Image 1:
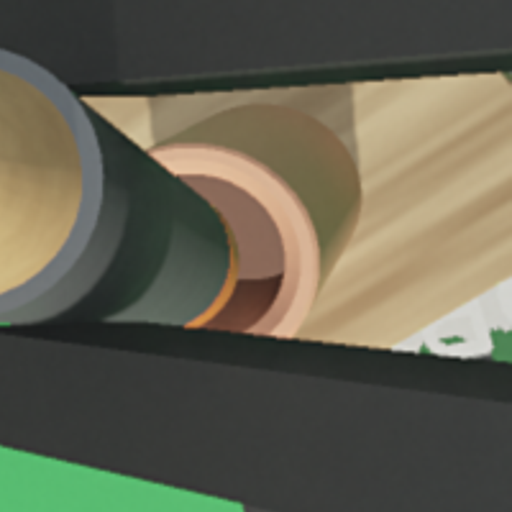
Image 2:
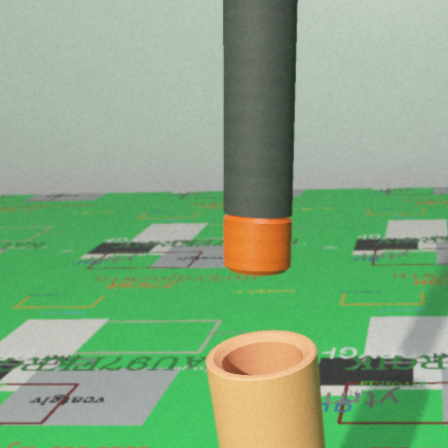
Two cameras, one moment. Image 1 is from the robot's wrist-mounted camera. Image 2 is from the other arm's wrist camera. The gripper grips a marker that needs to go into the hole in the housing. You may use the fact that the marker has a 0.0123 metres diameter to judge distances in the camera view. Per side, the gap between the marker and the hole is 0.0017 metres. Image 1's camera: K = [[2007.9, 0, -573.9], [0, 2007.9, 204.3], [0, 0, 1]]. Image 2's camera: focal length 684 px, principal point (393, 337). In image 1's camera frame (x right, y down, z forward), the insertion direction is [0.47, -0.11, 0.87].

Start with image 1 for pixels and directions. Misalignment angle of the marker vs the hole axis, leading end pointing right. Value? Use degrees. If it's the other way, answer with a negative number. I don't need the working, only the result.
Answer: -2

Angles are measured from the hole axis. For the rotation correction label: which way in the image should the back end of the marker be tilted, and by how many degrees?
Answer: Left, 2°
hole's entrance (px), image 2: (261, 352)
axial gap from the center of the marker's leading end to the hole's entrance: 16.2 mm
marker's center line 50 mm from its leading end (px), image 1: (73, 226)
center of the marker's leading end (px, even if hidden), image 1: (160, 260)
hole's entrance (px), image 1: (189, 261)
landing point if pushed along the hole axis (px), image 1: (188, 237)
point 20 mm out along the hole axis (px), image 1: (154, 294)

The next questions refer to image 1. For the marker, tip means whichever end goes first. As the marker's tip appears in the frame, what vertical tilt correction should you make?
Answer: Tip tilted up
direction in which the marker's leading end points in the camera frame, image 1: [0.43, 0.07, 0.90]
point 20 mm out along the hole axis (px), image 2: (249, 254)

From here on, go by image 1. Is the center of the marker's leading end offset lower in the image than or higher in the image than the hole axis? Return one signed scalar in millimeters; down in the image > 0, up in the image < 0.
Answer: -2.2
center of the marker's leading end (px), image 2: (257, 269)

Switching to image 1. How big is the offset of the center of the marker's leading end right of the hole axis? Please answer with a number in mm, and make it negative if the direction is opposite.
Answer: -0.2
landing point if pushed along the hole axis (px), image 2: (266, 347)

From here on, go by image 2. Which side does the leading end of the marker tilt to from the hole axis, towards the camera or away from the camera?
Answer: towards

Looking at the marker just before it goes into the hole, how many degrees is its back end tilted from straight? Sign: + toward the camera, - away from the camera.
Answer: -7°
